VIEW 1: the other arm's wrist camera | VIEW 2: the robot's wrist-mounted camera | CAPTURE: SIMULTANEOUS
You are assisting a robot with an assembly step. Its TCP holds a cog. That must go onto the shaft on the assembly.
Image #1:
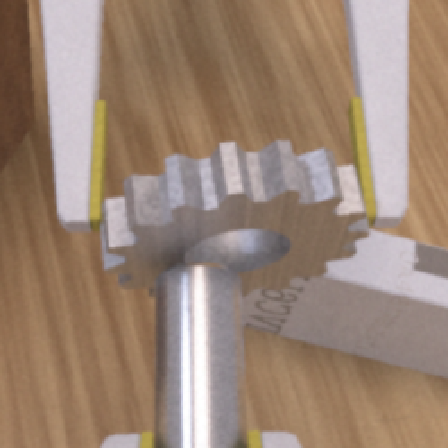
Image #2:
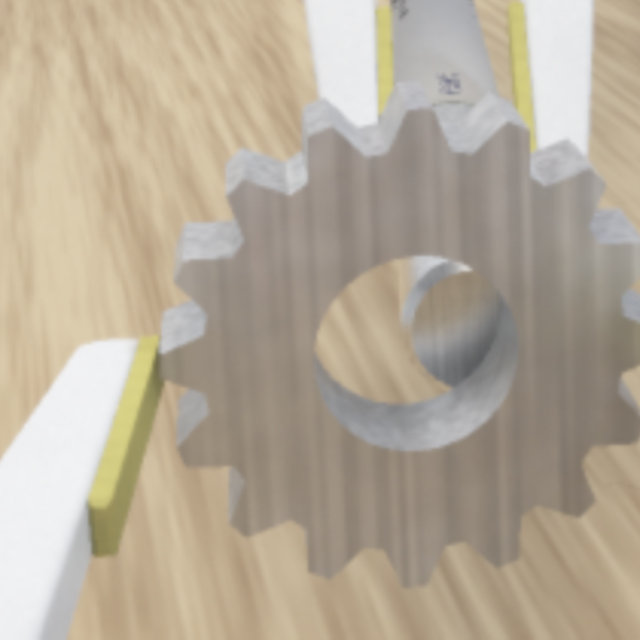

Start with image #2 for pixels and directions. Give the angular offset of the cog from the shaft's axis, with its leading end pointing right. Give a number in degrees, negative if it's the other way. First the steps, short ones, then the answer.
Leading end at (405,313)
10 mm back along its center line: (421,368)
If it were straight, that would be at (406,368)
The difference has a component of 14.6 px right
At about 12.93 px/mm, that's 14.6 / 12.93 = 1.1 mm
Its tail end leans asin(1.1 / 10) = 6° that way, so its leading end points left
Final answer: -6
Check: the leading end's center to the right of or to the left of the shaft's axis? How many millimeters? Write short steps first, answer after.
Leading end at (405,313), shaft at (476,331)
Gap along the axis ≈ 2.4 mm
Pushed straight on, it lands at (404,300)
Its miss has a component of 68.6 px left
Scale that way ≈ 11.66 px/mm
Offset = 68.6 / 11.66 = 5.9 mm
Final answer: 5.9 mm left
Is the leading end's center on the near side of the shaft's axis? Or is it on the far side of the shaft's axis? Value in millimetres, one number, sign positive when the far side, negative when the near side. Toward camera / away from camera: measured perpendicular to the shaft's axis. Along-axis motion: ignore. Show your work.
Image #2: leading end at (405,313), shaft at (476,331)
Image #1: leading end at (237,253), shaft at (197,276)
Let g be the gap along the axis, d the offset away from image #2's camera, and s the offset to the right in image #2
s ≈ -5.9 mm
In image #2 it looks -2.2 mm out along the axis: 0.43 g + 0.9 d + 0.05 s = -2.2
In image #1 it looks 3.4 mm out along the axis: 0.93 g - 0.36 d + 0.02 s = 3.4
Solving: g = 2.5 mm, d = -3.3 mm
Final answer: -3.3
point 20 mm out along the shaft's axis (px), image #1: (196,161)
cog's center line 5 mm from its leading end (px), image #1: (232,223)
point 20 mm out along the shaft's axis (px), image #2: (492,453)
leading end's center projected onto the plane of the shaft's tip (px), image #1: (238,268)
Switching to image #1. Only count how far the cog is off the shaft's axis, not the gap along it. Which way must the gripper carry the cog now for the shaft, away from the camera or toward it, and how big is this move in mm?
Away from the camera, 2.9 mm.
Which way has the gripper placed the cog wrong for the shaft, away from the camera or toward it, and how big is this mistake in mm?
Toward the camera, 2.9 mm.
